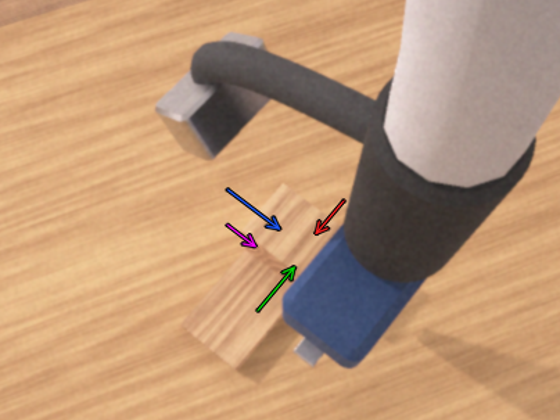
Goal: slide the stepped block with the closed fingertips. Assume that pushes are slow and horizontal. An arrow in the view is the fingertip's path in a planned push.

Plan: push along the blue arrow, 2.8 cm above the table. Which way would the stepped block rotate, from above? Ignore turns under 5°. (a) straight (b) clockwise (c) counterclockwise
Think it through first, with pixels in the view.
The push goes from (227, 189) to (278, 228).
In the view, it goes mostly right.
The center of mass is at (276, 261). Projected to the push's height, it's at (276, 255).
The push's line passes above the center of mass.
Pushing right, above the center of mass, turns it clockwise.
Answer: b
